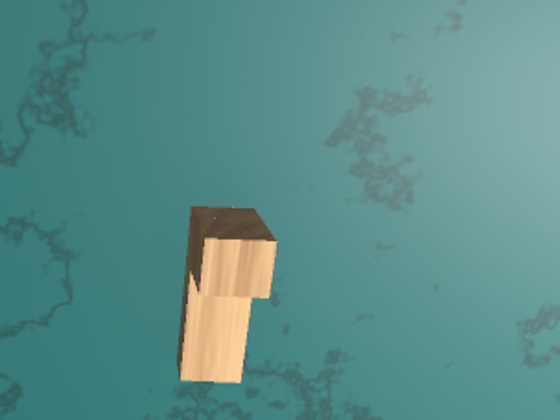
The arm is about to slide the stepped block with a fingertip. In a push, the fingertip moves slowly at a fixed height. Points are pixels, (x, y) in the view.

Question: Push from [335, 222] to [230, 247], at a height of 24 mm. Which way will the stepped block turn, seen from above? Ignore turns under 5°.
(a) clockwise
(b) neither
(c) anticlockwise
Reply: c

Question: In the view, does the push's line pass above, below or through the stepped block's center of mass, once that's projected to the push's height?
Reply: Above it

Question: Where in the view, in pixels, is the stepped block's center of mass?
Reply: [221, 283]
